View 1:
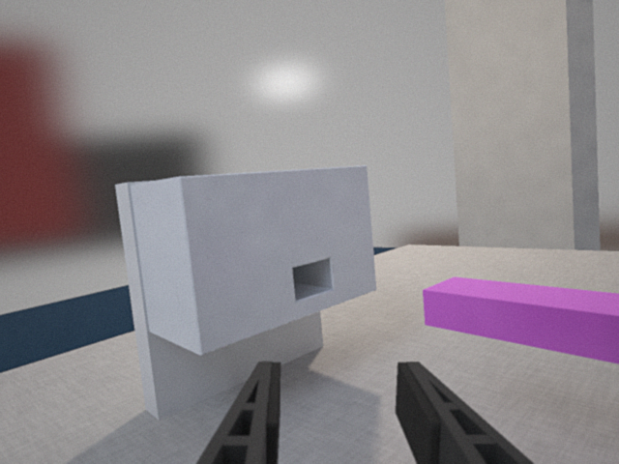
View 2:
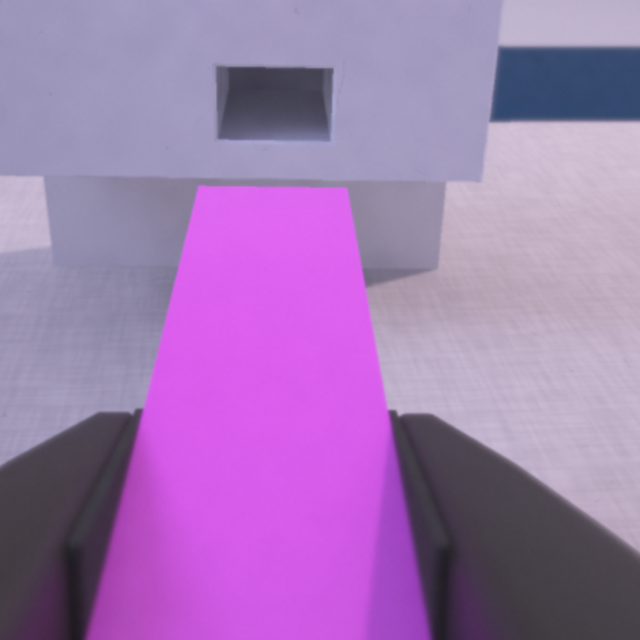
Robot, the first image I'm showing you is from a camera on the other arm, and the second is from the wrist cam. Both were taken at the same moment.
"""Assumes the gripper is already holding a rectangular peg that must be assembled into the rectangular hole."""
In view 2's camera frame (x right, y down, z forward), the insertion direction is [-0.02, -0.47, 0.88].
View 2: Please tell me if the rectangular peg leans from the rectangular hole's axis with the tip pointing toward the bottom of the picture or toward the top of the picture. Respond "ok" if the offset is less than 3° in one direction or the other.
ok
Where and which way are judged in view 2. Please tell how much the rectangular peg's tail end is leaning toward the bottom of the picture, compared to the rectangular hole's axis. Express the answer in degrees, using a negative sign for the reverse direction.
0
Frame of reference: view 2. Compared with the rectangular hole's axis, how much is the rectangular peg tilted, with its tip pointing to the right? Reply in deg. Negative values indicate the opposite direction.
0
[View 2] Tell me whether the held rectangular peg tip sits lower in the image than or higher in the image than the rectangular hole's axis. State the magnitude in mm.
Lower, 1.4 mm
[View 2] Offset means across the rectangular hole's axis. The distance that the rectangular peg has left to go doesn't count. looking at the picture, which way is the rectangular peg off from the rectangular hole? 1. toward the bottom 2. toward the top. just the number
1
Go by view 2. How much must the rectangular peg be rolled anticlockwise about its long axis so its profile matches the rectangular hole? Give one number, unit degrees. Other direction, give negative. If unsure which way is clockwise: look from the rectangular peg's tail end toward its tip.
0
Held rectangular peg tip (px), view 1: (440, 299)
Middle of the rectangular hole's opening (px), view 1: (314, 278)
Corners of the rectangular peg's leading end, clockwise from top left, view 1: (422, 289), (453, 276), (455, 309), (424, 325)
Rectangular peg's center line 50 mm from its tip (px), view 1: (586, 321)
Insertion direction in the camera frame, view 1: [-0.67, -0.01, 0.74]
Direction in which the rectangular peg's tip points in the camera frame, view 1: [-0.67, -0.01, 0.74]
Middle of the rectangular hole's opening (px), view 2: (274, 105)
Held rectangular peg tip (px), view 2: (272, 227)
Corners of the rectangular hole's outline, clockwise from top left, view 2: (215, 66), (333, 68), (331, 142), (217, 140)
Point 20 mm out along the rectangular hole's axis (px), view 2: (273, 129)
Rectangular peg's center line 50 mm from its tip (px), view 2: (268, 394)
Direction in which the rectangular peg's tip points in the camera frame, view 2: [-0.02, -0.47, 0.88]
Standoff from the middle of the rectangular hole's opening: 71.6 mm
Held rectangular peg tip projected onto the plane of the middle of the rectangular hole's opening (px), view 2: (275, 111)
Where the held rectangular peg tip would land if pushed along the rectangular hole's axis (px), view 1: (314, 281)
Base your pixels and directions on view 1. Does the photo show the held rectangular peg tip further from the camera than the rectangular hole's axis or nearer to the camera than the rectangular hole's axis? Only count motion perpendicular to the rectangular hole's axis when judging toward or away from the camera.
Further
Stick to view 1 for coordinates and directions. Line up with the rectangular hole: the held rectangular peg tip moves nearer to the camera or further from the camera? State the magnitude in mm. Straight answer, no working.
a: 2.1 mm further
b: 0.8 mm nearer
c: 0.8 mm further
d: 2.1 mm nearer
b
